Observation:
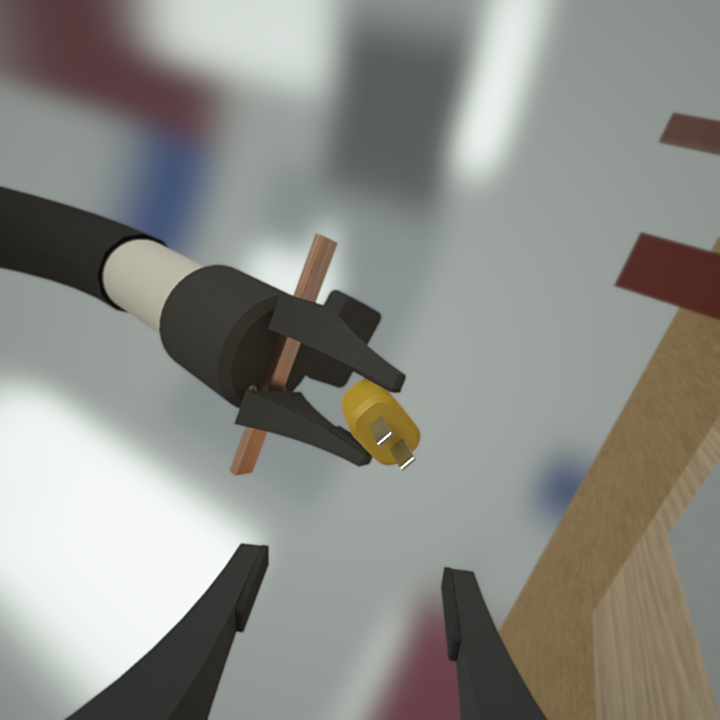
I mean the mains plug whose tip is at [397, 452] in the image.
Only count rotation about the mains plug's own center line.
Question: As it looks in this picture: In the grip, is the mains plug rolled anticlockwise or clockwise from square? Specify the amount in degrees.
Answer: Clockwise, 28.3°
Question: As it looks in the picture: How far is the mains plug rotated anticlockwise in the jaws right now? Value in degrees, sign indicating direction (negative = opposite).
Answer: -28.3
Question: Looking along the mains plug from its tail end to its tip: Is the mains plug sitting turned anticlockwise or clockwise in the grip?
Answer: Anticlockwise
